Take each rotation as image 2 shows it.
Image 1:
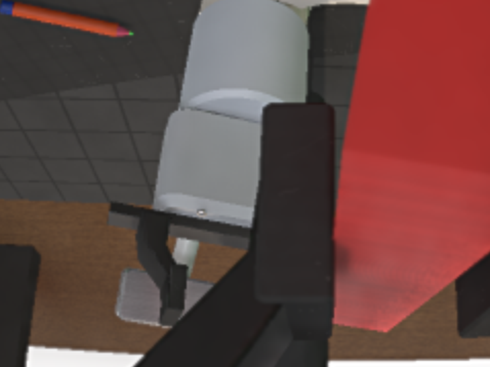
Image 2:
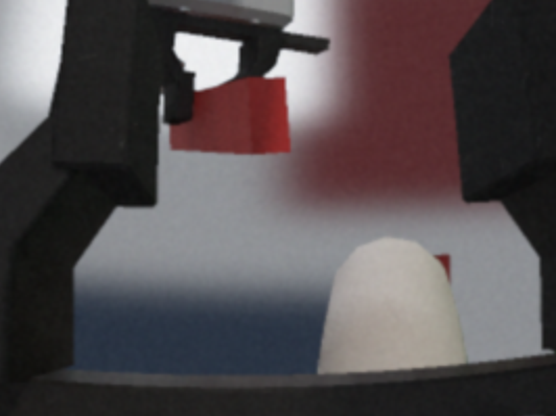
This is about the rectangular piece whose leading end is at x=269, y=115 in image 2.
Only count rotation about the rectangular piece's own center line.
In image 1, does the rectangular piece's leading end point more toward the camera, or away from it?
away

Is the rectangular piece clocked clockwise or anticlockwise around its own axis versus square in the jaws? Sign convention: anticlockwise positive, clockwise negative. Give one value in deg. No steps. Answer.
10

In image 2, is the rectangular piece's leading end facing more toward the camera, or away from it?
toward
